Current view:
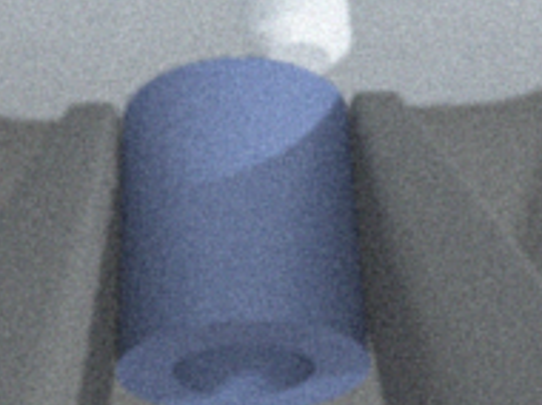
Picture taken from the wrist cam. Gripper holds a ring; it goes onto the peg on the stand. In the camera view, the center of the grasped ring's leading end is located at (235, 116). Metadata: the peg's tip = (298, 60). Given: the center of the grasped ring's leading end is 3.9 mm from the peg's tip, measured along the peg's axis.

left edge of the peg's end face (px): (266, 62)
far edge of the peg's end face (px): (299, 78)
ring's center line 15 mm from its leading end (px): (243, 345)
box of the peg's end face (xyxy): [266, 42, 331, 78]
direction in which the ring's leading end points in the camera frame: [-0.03, -0.80, 0.60]
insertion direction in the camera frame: [-0.04, -0.80, 0.60]
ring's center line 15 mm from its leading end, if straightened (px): (244, 344)
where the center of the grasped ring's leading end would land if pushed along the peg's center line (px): (233, 63)
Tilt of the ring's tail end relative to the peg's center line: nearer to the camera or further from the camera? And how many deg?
further, 1°
